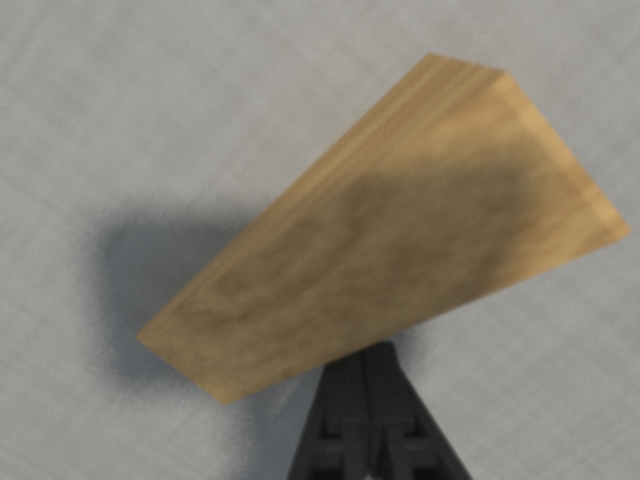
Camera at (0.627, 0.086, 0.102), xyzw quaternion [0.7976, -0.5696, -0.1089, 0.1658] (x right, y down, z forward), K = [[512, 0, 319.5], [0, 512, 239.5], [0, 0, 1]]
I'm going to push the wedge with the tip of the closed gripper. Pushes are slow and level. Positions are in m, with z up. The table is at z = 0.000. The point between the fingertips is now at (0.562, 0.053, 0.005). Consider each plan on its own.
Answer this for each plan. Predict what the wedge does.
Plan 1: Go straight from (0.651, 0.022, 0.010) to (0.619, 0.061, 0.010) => It slides, and turns counterclockwise by about 15° (seen from above).
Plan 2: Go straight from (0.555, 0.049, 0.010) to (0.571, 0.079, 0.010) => It slides, and turns clockwise by about 30° (seen from above).
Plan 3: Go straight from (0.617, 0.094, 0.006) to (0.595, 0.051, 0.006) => It slides, and turns clockwise by about 45° (seen from above).
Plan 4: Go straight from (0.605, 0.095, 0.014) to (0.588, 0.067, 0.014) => It slides, and turns counterclockwise by about 35° (seen from above).
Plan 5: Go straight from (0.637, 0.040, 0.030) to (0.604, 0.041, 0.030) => It slides, and turns clockwise by about 25° (seen from above).
